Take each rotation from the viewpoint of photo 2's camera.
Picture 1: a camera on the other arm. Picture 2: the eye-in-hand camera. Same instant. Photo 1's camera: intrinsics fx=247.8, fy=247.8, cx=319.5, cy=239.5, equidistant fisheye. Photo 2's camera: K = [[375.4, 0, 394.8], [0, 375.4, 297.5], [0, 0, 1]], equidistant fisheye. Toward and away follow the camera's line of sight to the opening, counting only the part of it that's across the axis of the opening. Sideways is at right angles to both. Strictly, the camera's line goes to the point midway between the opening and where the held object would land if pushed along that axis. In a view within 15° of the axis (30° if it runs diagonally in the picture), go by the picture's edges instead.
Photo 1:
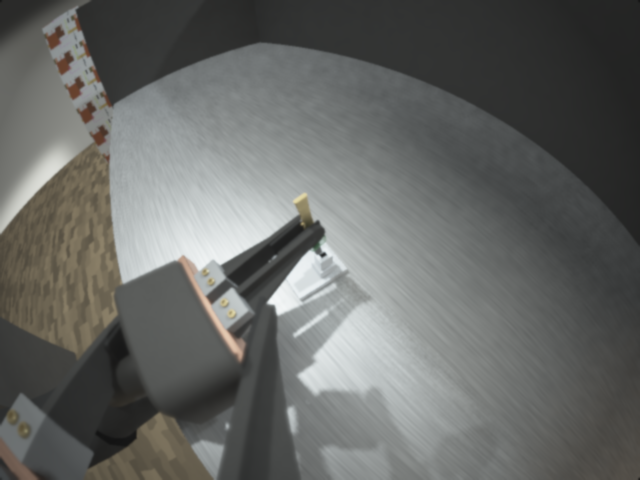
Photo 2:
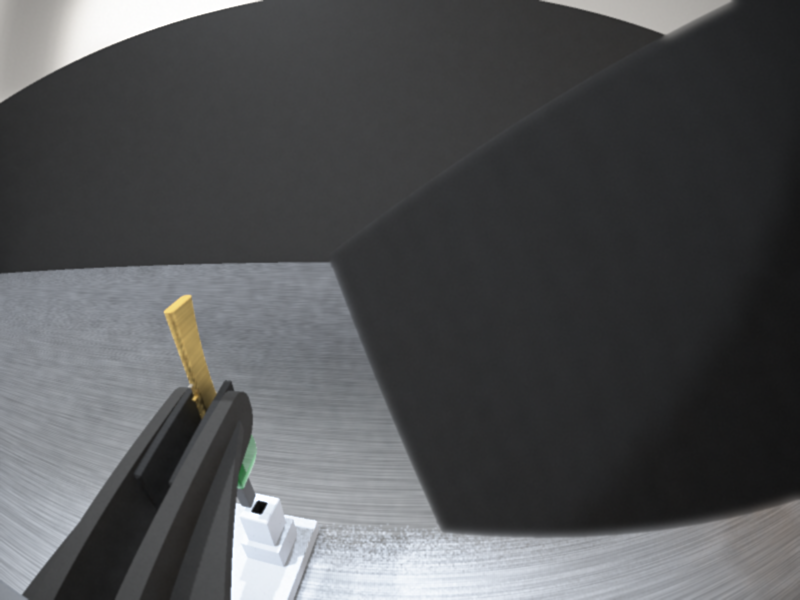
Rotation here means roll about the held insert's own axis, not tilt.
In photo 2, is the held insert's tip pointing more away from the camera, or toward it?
Away
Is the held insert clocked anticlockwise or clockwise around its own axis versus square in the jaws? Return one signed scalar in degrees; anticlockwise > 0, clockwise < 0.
-4
